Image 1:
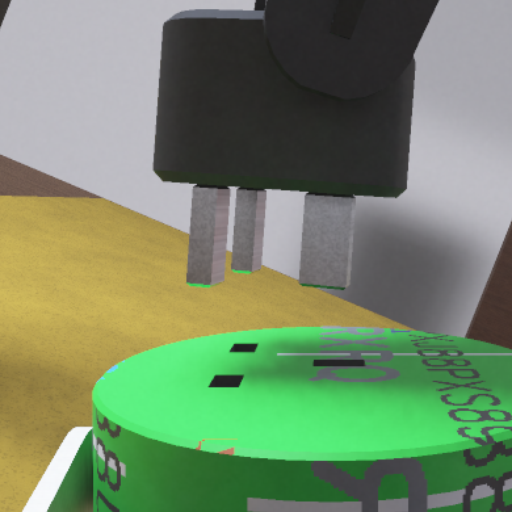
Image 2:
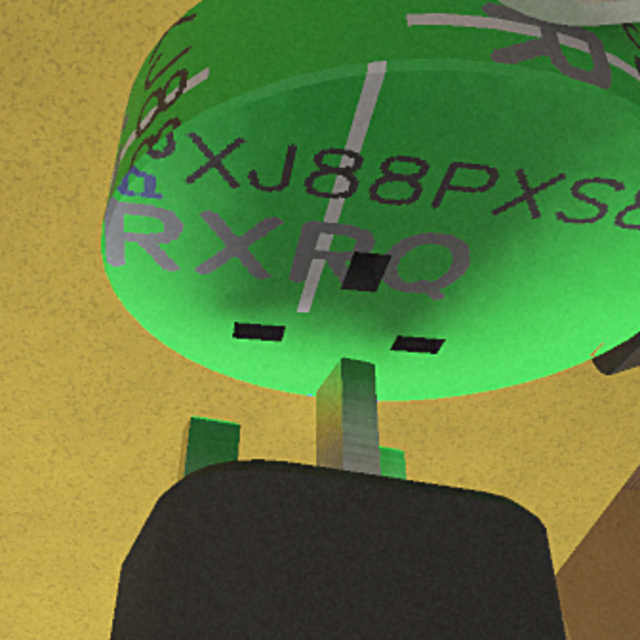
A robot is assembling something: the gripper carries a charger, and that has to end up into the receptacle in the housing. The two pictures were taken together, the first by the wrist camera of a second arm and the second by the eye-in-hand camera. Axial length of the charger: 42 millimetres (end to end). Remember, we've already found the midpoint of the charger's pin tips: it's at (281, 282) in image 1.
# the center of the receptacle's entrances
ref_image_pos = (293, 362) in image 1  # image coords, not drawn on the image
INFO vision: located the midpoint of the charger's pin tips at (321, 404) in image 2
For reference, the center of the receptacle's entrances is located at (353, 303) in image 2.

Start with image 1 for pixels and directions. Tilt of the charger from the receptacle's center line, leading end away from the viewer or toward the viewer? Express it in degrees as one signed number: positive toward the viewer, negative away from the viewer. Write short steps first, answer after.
If it were straight, the charger would be seen about 82° from end-on
It's seen about 83° from end-on
Its tail end leans 83 - 82 = 1° away from the viewer, so its leading end points toward the viewer
Answer: 1
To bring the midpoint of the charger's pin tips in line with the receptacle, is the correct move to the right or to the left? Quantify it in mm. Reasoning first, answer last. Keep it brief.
Leading end at (281, 282), receptacle at (293, 362)
Gap along the axis ≈ 12.7 mm
Pushed straight in, it lands at (281, 357)
Its miss has a component of 12.6 px to the left
Scale that way ≈ 5.98 px/mm
Offset = 12.6 / 5.98 = 2.1 mm
Answer: Right, 2.1 mm
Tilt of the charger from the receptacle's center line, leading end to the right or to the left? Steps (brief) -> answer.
Leading end at (281, 282)
30 mm back along its center line: (293, 106)
If it were straight, that would be at (280, 105)
The difference has a component of 12.7 px to the right
At about 5.91 px/mm, that's 12.7 / 5.91 = 2.1 mm
Its tail end leans asin(2.1 / 30) = 4° that way, so its leading end points to the left
Answer: Left
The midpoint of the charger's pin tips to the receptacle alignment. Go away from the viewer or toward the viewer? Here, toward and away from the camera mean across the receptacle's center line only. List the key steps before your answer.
Image 1: leading end at (281, 282), receptacle at (293, 362)
Image 2: leading end at (321, 404), receptacle at (353, 303)
Let g be the gap along the axis, d the offset away from image 1's camera, and s the offset to the right in image 1
s ≈ -2.1 mm
In image 1 it looks 13.3 mm out along the axis: 0.97 g + 0.24 d = 13.3
In image 2 it looks -4.1 mm across the axis (right is positive): -0.99 d + 0.16 s = -4.1
Solving: g = 12.8 mm, d = 3.8 mm
Answer: Toward
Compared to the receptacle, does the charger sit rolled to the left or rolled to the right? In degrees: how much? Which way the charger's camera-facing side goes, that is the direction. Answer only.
Left, 10°
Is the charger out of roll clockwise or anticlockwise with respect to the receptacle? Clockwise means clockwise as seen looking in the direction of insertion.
Clockwise
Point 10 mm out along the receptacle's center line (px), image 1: (293, 302)
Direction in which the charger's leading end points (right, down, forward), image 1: [-0.07, 1.00, 0.00]
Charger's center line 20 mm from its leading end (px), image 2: (322, 583)
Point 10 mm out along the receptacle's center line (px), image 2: (355, 377)
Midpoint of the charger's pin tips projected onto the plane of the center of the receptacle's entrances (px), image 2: (321, 310)
